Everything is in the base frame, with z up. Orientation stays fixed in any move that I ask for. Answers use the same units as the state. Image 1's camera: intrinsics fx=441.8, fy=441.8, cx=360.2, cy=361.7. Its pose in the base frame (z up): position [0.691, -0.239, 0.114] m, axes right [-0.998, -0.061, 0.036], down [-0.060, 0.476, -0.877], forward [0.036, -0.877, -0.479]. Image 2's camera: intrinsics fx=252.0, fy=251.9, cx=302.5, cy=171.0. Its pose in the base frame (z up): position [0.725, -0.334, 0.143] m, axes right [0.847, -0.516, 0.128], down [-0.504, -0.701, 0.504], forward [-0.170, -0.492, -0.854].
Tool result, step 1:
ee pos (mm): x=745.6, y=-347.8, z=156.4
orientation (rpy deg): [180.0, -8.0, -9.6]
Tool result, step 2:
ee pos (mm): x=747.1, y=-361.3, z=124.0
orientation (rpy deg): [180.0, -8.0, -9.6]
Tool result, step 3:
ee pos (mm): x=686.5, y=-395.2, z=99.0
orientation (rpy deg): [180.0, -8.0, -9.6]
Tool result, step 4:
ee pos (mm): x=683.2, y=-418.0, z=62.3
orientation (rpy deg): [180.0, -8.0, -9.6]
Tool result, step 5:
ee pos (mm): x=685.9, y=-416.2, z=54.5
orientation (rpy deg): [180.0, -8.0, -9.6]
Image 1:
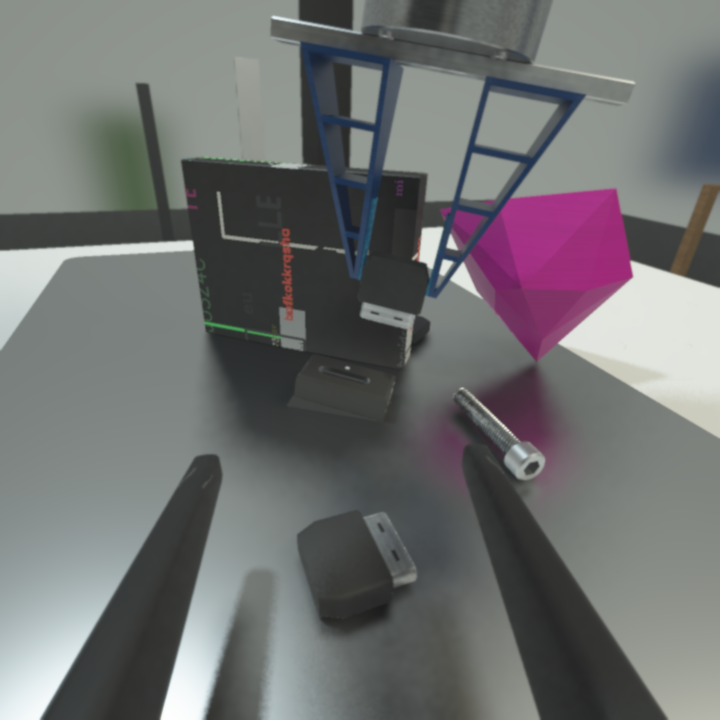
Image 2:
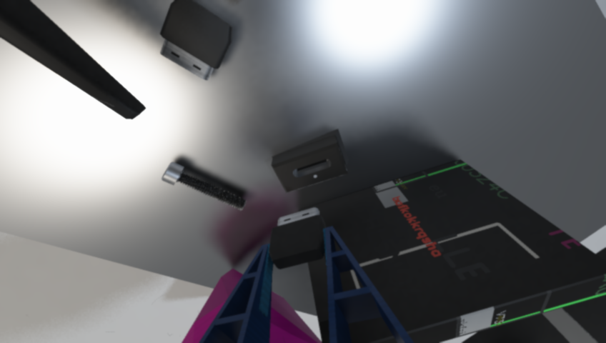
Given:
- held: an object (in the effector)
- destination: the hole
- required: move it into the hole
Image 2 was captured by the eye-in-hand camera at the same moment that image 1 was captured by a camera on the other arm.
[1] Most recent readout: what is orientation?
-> [180.0, -8.0, -9.6]
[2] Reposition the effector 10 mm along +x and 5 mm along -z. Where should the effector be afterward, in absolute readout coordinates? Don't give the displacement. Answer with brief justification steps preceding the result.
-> Now at x=685.9, y=-416.2, z=54.5
Move by x=10.0, y=0.0, z=-5.0
x: 685.9 + 10.0 = 695.9
y: -416.2 + 0.0 = -416.2
z: 54.5 - 5.0 = 49.5
So: x=695.9, y=-416.2, z=49.5
